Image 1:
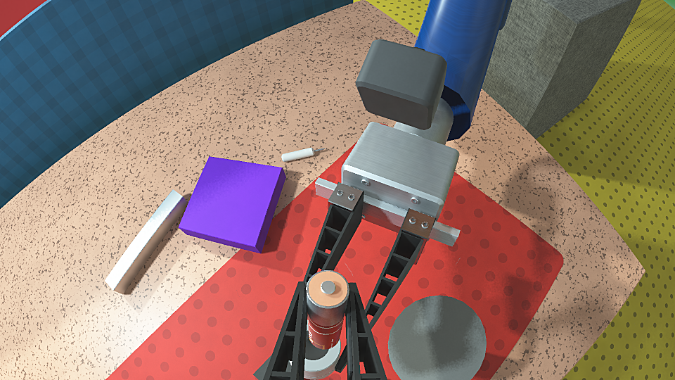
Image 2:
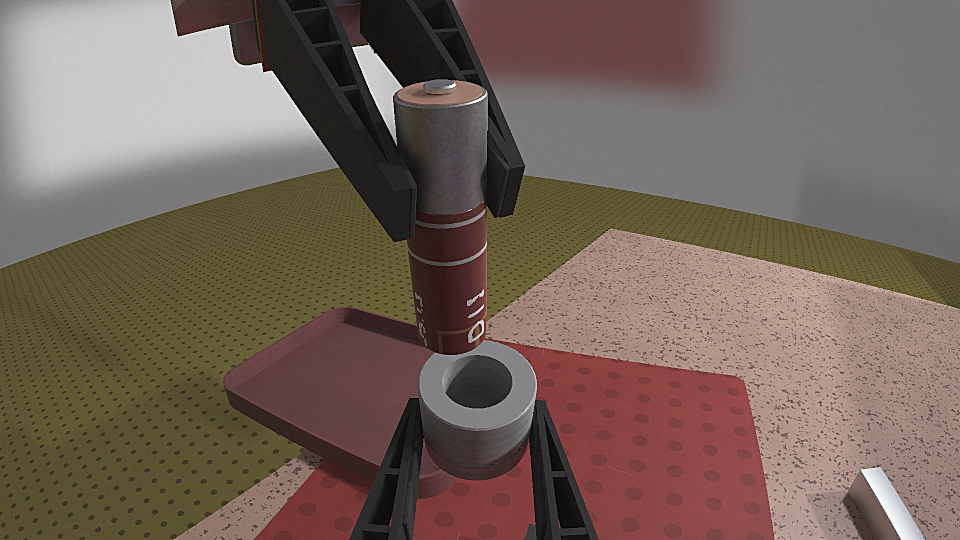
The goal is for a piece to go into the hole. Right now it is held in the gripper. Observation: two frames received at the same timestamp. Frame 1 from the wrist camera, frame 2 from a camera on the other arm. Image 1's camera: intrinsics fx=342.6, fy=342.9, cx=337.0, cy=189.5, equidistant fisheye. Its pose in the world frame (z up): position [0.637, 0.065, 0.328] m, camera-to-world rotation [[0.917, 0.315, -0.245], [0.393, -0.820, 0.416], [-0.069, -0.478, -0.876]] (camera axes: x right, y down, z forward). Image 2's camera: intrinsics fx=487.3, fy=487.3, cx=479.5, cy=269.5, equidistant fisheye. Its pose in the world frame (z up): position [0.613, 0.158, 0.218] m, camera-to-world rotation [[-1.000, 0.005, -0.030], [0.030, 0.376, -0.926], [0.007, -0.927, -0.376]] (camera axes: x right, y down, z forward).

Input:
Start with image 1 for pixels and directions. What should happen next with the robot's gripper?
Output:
Shift the piece 6 mm left and 1 mm to the far side. Then guide it straight in.
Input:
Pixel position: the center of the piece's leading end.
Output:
[324, 335]
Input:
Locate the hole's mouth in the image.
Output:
[313, 344]
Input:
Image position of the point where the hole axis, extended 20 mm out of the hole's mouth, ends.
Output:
[311, 332]
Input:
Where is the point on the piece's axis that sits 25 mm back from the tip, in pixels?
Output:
[325, 315]
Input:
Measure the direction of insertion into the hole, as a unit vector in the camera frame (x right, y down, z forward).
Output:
[-0.03, 0.67, 0.74]
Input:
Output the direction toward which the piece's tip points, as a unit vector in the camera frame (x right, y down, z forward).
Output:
[-0.06, 0.67, 0.74]
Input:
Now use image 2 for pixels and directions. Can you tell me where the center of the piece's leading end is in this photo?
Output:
[452, 331]
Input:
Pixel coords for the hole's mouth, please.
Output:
[477, 380]
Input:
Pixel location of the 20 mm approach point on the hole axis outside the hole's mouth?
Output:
[478, 318]
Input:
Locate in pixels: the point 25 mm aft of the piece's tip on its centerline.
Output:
[446, 229]
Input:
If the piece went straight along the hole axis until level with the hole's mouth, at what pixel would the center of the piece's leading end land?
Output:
[454, 386]
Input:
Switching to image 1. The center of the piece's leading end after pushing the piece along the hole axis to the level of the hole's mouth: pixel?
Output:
[324, 345]
